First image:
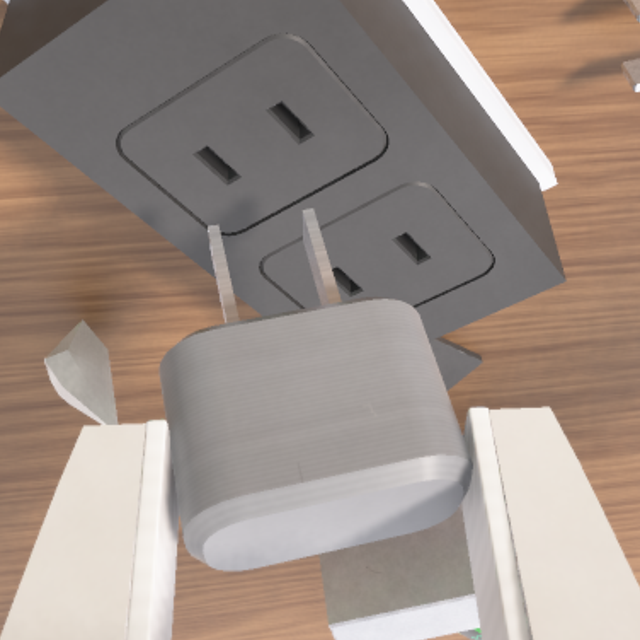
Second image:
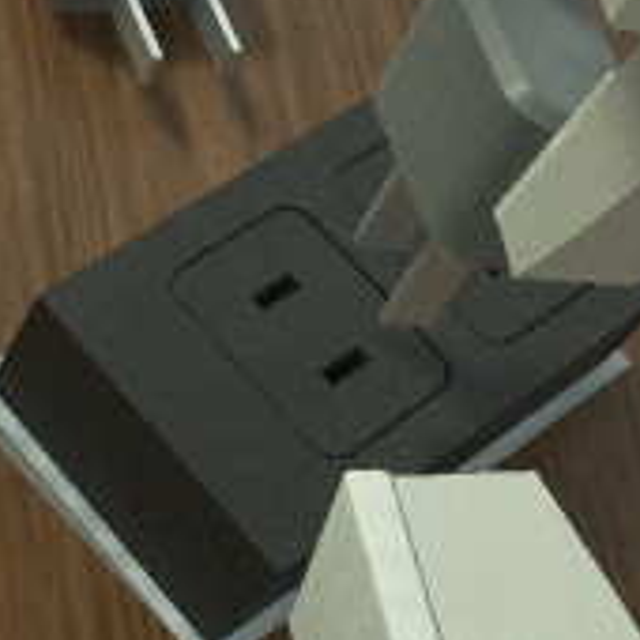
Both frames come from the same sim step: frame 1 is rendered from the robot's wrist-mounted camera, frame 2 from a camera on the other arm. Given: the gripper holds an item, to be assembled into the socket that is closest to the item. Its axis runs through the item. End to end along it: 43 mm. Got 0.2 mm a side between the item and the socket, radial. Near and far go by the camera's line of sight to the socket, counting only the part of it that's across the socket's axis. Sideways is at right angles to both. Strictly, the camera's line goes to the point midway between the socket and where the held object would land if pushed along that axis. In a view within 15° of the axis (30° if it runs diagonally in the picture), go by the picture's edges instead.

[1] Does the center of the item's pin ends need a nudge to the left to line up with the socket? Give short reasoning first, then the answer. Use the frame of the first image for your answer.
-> Tip at (261, 230), socket at (253, 144)
Gap along the axis ≈ 10.3 mm
Pushed straight in, it lands at (261, 177)
Its miss has a component of 8.4 px to the right
Scale that way ≈ 7.2 px/mm
Offset = 8.4 / 7.2 = 1.2 mm
=> yes
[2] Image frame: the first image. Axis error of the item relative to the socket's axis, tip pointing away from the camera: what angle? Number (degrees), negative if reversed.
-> -3
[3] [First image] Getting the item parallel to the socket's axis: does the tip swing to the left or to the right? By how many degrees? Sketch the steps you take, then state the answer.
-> Tip at (261, 230)
30 mm back along its center line: (309, 423)
If it were straight, that would be at (261, 422)
The difference has a component of 49.3 px to the right
At about 8.74 px/mm, that's 49.3 / 8.74 = 5.6 mm
Its back end leans asin(5.6 / 30) = 11° that way, so its tip points to the left
=> right, 11°
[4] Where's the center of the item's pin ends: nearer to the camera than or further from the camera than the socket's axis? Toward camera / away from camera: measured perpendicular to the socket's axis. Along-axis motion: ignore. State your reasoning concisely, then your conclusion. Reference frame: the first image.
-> The first image: tip at (261, 230), socket at (253, 144)
The second image: tip at (389, 284), socket at (311, 328)
Let g be the gap along the axis, d the offset away from the first image's camera, and s the offset to the right in the first image
s ≈ 1.2 mm
In the first image it looks 11.4 mm out along the axis: 0.66 g + 0.75 d - 0.01 s = 11.4
In the second image it looks 4.2 mm across the axis (right is positive): 0.8 d - 0.6 s = 4.2
Solving: g = 10.3 mm, d = 6.1 mm
=> further
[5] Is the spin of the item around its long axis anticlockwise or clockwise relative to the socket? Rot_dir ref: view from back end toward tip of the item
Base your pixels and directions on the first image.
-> clockwise
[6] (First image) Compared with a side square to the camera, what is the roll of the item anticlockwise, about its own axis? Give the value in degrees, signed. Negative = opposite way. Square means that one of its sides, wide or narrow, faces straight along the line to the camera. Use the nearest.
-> -6
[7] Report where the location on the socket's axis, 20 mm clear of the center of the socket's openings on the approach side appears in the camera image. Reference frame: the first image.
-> (252, 253)
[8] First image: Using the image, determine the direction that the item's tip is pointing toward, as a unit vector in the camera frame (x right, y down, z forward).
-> [-0.23, -0.76, 0.61]
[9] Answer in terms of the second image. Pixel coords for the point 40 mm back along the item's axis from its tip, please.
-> (539, 47)
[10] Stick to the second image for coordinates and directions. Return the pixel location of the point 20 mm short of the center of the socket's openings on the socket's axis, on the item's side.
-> (375, 244)
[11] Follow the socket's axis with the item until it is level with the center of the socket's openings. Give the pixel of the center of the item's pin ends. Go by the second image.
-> (355, 326)
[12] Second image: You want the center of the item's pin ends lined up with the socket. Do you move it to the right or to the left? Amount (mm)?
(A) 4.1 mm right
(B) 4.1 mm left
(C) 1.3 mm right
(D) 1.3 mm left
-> B
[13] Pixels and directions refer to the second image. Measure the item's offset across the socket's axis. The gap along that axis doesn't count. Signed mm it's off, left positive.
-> -4.1 mm
